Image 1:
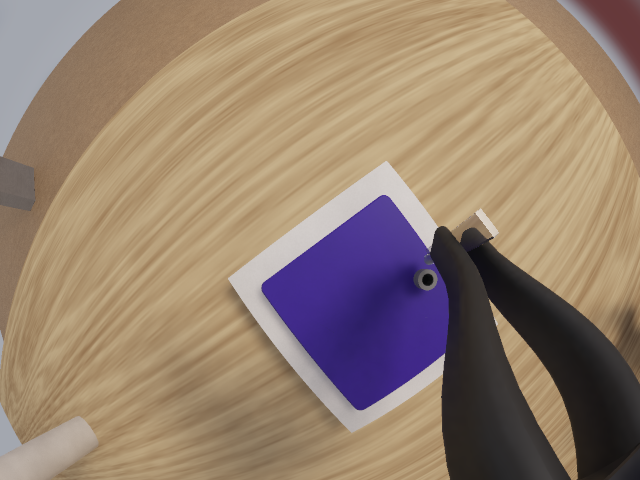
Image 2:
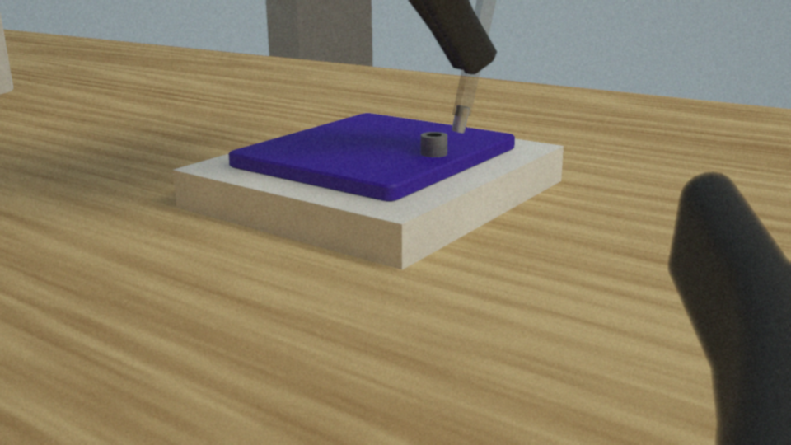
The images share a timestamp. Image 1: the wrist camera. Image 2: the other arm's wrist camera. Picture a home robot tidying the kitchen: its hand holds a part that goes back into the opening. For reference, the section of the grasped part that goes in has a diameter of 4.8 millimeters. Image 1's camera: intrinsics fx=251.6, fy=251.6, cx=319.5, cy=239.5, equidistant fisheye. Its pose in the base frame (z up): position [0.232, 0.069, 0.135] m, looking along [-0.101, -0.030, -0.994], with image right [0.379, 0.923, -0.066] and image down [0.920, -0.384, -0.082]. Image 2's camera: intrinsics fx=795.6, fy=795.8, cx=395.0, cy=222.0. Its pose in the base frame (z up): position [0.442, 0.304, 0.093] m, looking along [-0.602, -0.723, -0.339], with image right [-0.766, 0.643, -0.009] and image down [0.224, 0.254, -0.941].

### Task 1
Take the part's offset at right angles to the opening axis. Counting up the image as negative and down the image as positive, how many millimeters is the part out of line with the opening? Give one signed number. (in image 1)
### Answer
-8.9 mm
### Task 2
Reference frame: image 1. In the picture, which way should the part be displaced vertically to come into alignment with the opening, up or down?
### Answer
Down
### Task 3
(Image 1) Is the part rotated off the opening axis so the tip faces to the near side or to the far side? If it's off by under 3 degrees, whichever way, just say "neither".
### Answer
neither
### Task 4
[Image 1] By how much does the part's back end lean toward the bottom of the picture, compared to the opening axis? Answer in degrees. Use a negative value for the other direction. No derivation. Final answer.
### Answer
-12
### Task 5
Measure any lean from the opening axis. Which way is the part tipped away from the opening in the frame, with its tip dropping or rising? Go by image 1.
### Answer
dropping
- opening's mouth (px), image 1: (427, 279)
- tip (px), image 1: (428, 259)
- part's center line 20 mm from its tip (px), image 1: (447, 248)
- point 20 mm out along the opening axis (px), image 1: (446, 283)
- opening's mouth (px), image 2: (434, 134)
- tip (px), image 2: (457, 131)
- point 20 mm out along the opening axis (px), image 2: (434, 78)
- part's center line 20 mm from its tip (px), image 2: (470, 75)
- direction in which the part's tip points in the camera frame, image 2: [-0.19, 0.94, 0.30]
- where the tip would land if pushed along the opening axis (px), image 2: (457, 132)
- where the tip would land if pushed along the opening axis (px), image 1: (428, 259)
